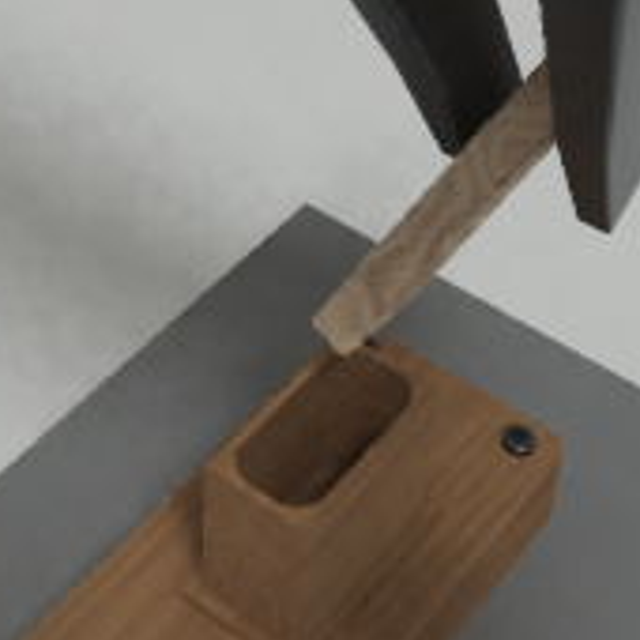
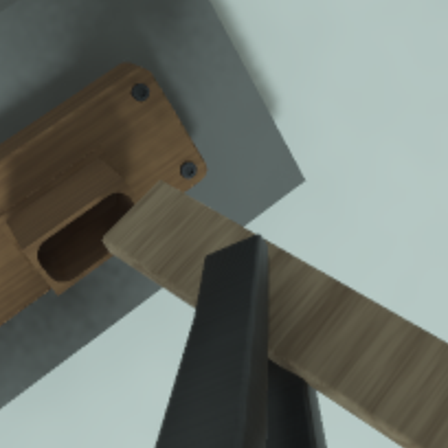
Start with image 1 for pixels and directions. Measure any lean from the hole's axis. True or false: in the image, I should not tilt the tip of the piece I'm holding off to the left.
True
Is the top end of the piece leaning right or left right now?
Right
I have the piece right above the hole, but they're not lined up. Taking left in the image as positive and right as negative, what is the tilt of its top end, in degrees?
-28°
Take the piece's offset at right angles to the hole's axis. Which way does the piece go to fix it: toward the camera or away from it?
Toward the camera, 10.5 mm.
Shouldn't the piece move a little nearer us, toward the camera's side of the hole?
Yes
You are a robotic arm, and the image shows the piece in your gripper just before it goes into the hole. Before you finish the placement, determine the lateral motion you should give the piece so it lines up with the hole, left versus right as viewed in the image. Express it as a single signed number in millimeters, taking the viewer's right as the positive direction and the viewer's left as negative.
-3.4 mm
